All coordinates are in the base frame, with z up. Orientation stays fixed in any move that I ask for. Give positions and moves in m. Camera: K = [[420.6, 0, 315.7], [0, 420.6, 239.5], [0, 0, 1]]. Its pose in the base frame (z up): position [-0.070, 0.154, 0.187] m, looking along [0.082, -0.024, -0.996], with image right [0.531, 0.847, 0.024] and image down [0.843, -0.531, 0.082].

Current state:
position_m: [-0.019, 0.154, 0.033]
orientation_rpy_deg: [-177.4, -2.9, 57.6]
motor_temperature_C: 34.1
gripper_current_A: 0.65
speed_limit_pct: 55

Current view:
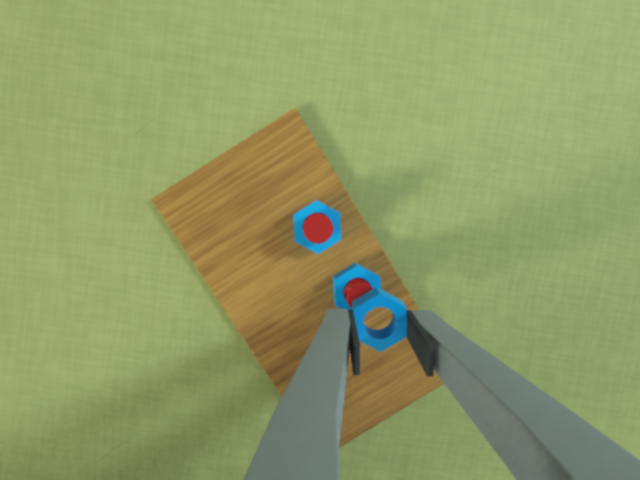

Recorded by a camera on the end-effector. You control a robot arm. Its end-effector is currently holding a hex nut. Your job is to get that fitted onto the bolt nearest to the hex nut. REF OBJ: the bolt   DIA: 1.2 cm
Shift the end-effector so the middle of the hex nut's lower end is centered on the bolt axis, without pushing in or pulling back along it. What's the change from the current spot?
[-0.009, -0.002, 0.000]
